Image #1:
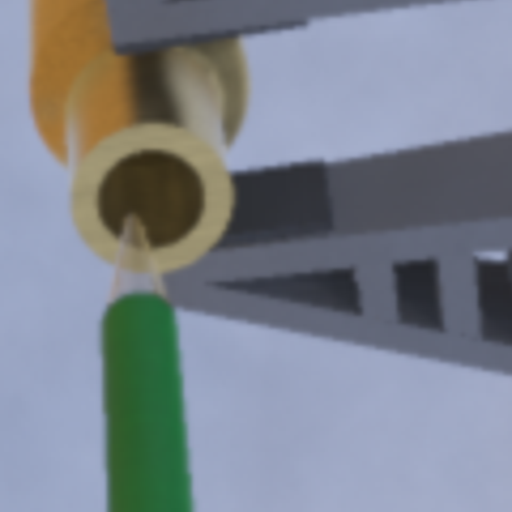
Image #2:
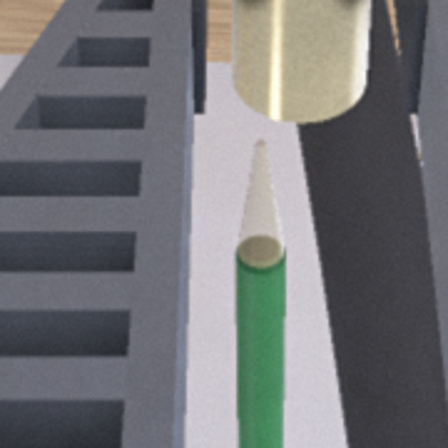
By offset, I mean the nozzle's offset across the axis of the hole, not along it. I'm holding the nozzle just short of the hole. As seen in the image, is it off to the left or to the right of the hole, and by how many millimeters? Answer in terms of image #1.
To the left, 2 mm

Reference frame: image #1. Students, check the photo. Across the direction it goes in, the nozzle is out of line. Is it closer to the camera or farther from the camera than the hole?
Closer

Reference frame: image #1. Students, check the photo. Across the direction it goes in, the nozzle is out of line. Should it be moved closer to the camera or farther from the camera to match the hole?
Farther
